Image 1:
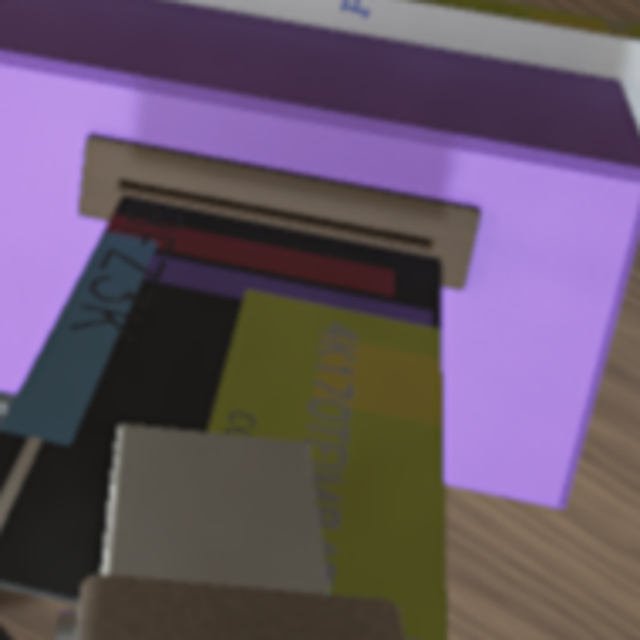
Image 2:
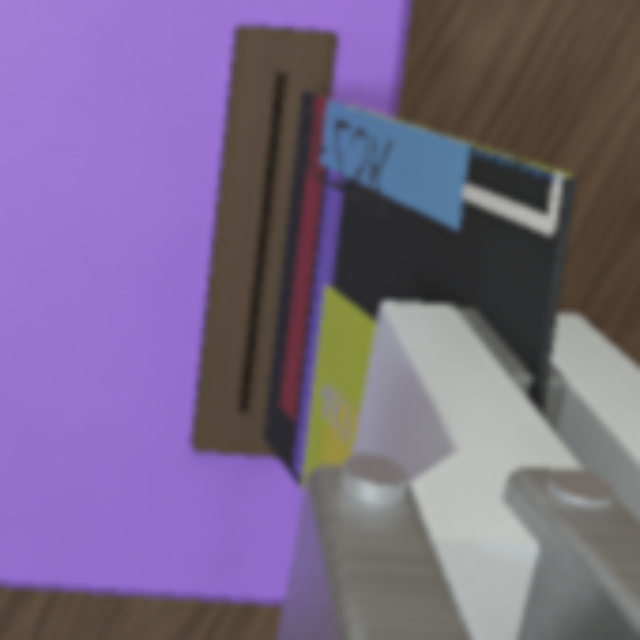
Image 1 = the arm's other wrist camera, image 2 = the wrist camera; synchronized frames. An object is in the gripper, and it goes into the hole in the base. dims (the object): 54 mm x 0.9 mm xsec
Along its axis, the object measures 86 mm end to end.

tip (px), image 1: [279, 227]
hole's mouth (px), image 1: [274, 214]
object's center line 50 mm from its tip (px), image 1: [234, 410]
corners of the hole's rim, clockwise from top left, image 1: [127, 182], [425, 239], [423, 246], [126, 188]
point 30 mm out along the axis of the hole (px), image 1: [251, 311]
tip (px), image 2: [284, 267]
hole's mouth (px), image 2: [263, 247]
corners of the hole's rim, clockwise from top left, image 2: [278, 82], [286, 82], [249, 406], [242, 405]
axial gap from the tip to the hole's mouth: 7.2 mm
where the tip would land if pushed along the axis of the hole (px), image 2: [274, 257]
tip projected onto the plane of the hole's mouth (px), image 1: [284, 206]

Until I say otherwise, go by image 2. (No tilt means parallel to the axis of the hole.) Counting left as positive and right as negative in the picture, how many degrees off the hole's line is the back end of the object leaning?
-1.7°

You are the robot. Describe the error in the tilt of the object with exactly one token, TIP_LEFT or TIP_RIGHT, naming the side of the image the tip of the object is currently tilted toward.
TIP_LEFT

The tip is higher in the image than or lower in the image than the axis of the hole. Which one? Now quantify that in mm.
lower, 1.6 mm

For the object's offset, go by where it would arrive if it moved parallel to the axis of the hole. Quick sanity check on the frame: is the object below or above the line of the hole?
Below
